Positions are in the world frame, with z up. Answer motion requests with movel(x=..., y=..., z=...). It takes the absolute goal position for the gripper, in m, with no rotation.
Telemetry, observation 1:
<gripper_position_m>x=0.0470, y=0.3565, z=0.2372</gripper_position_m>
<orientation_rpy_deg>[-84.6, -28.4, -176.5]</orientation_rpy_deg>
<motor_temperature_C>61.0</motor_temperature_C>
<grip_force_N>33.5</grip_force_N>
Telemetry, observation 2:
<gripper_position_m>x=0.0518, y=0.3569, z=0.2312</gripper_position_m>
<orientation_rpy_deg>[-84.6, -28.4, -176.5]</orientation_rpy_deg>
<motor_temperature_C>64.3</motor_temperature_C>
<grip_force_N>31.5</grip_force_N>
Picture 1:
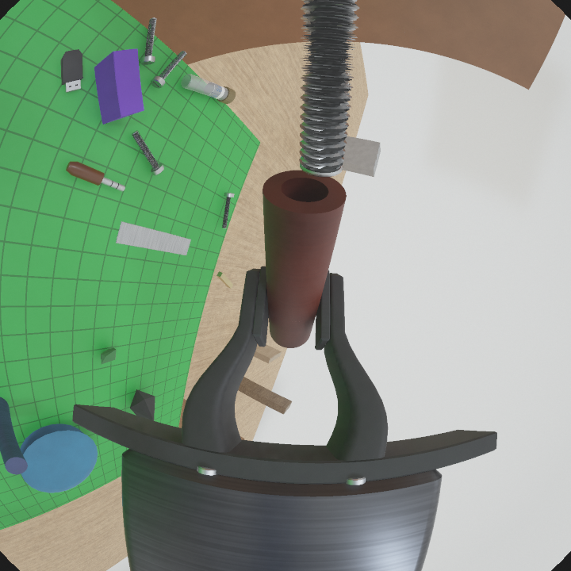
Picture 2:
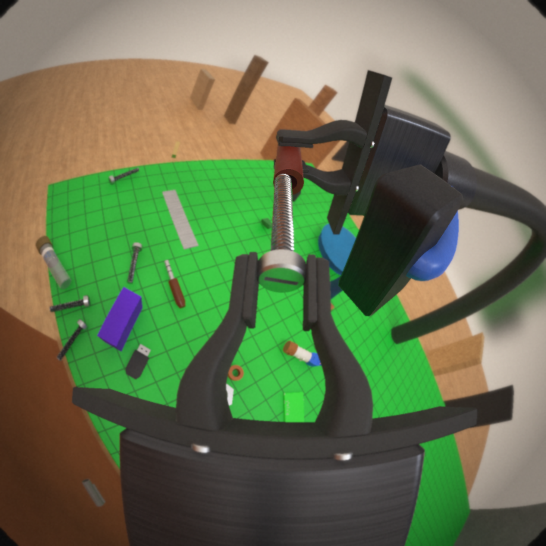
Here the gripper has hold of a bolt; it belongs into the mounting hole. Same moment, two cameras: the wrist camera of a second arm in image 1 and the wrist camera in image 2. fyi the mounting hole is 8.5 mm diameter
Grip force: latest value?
31.5 N
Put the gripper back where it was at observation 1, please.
movel(x=0.0470, y=0.3565, z=0.2372)
